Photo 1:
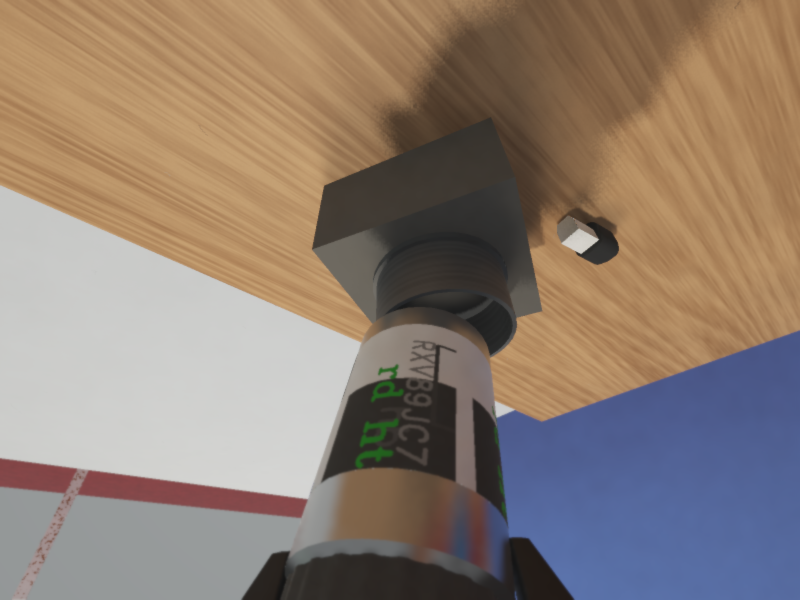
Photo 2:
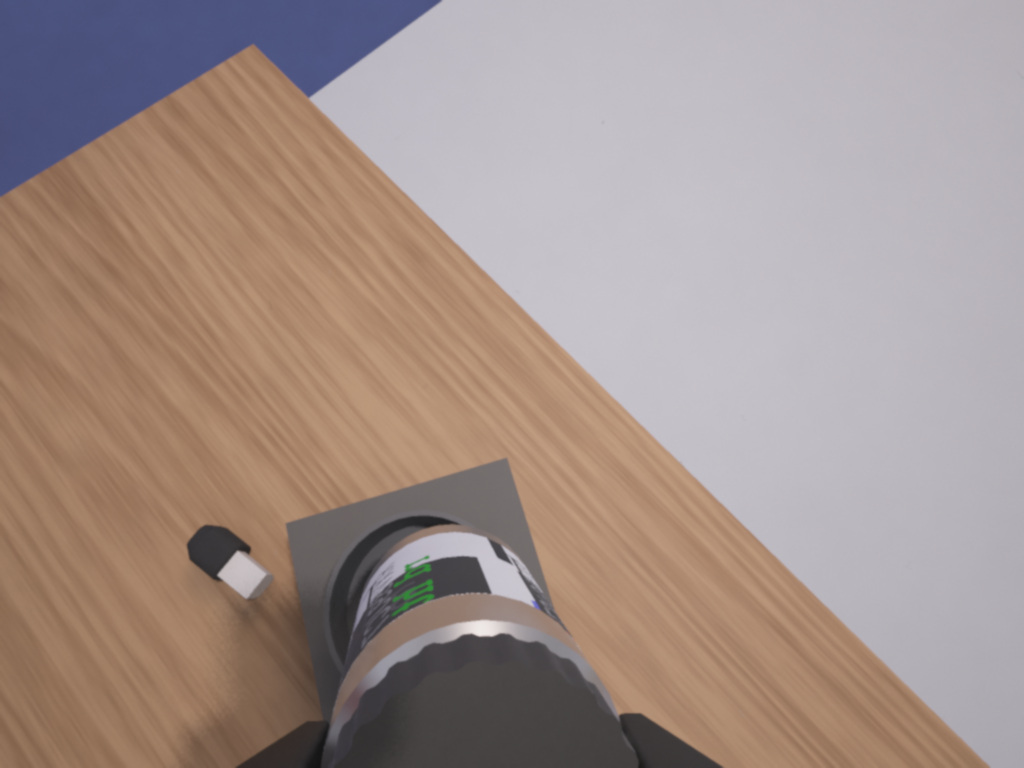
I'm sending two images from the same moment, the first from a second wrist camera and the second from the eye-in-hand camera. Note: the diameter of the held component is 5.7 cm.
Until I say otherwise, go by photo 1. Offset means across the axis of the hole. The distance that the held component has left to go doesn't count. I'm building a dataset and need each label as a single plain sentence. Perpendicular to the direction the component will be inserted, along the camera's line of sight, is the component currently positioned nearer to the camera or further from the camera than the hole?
It is positioned nearer to the camera.
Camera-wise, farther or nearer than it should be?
Nearer
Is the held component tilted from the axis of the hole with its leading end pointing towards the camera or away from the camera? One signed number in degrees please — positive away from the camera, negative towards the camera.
18
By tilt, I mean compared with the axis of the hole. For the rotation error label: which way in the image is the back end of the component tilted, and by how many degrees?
Left, 7°
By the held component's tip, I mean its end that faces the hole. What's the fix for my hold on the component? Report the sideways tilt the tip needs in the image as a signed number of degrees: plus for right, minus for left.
-7°
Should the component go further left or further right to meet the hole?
right
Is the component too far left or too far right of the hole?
left
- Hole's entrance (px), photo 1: (445, 335)
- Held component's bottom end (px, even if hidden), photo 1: (423, 357)
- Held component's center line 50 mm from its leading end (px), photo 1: (412, 458)
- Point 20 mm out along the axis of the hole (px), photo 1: (450, 373)
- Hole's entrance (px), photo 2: (419, 605)
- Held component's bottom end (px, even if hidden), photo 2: (448, 611)
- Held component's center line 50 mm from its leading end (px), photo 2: (461, 681)
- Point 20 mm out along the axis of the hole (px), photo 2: (412, 607)
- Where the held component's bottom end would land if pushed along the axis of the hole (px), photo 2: (450, 610)
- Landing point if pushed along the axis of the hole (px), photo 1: (422, 335)
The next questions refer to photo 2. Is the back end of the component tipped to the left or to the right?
right
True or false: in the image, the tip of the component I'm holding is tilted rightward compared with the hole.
False
